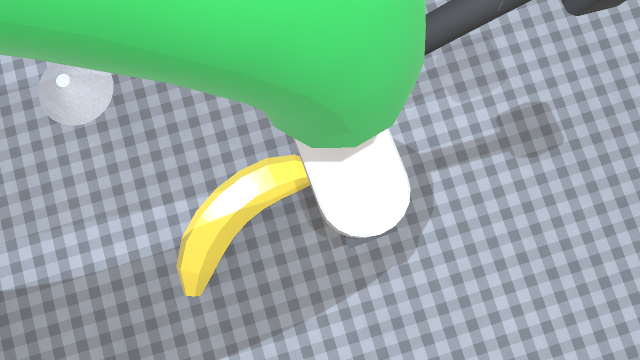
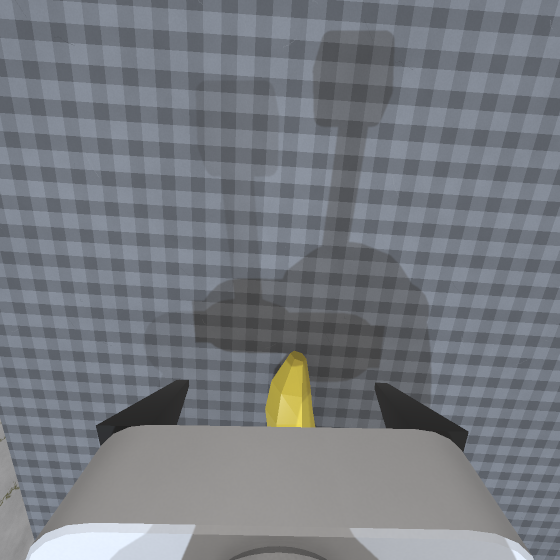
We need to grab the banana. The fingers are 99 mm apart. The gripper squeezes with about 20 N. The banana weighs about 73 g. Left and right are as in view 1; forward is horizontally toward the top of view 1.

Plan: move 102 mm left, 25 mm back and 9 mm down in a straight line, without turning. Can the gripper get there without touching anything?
Yes
